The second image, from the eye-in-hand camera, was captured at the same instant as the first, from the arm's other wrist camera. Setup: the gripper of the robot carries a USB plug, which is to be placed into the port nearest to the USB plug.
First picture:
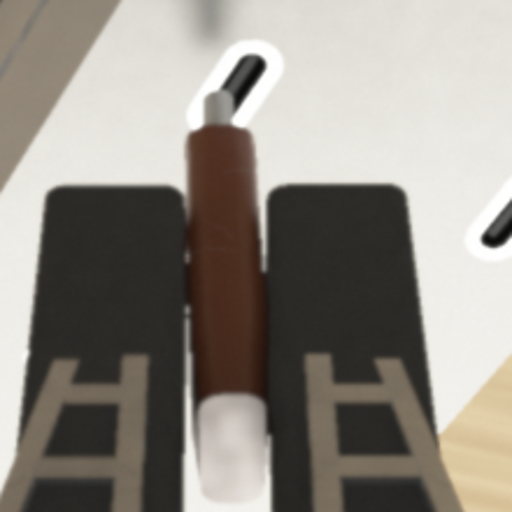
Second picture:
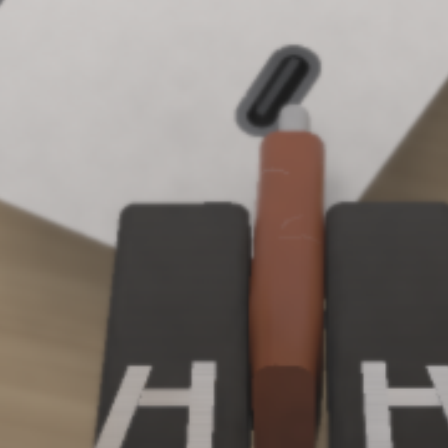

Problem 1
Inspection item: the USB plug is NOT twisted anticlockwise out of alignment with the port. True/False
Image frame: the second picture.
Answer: False

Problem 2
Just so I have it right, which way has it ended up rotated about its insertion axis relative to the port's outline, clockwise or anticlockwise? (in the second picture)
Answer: Anticlockwise

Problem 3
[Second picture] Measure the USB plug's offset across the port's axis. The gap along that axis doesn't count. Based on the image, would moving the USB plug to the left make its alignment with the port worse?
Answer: No

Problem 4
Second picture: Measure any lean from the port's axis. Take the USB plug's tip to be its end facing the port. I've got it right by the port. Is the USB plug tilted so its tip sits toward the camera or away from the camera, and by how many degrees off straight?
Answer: Tip away from the camera, 2°

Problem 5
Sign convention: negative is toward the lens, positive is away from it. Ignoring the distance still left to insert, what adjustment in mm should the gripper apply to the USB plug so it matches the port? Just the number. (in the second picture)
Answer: -0.9

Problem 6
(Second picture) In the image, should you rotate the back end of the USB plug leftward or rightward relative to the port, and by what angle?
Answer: Rightward, 2°
